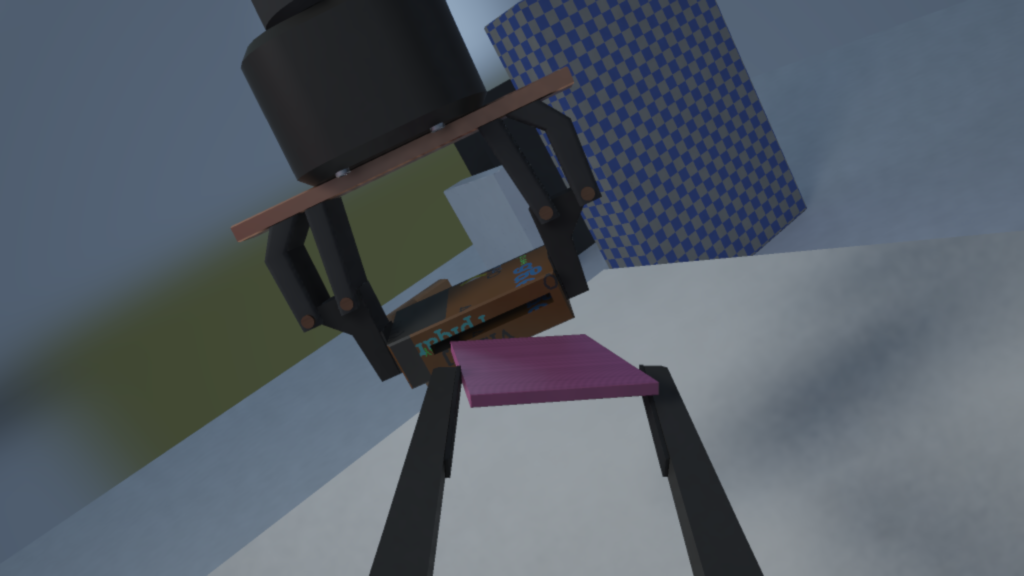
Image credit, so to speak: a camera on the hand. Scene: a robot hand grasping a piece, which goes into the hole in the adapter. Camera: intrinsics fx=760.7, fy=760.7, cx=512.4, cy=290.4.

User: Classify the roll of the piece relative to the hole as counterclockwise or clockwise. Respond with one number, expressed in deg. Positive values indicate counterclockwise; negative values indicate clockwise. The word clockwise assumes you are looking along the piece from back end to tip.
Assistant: -24
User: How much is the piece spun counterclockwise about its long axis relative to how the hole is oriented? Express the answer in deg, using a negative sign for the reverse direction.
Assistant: -24
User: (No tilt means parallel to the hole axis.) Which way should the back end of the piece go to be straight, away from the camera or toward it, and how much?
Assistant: Away from the camera, 13 degrees.
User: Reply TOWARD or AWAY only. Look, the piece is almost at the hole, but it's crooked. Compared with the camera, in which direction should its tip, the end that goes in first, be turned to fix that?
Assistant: TOWARD
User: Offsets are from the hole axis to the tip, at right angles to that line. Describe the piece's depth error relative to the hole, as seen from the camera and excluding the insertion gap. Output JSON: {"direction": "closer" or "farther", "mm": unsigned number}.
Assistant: {"direction": "farther", "mm": 2.6}
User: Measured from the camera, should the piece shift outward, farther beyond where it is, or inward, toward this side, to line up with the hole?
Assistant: Inward
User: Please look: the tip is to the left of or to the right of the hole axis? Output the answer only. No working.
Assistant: Right
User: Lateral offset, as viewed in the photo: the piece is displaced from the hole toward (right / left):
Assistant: Right
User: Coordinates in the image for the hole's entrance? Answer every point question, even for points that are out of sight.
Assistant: (491, 324)
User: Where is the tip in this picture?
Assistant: (518, 342)
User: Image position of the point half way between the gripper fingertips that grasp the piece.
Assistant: (549, 373)
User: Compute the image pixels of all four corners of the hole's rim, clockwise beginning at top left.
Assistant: (429, 345), (549, 292), (554, 301), (434, 355)
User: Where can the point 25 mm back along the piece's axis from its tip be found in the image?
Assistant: (531, 356)
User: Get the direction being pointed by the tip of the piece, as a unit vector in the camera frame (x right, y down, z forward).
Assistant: [-0.14, -0.10, 0.99]
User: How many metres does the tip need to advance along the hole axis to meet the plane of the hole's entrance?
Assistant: 0.0114 m
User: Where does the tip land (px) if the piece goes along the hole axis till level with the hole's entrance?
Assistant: (517, 329)
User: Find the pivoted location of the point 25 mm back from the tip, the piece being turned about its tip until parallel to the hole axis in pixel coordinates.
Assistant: (522, 375)
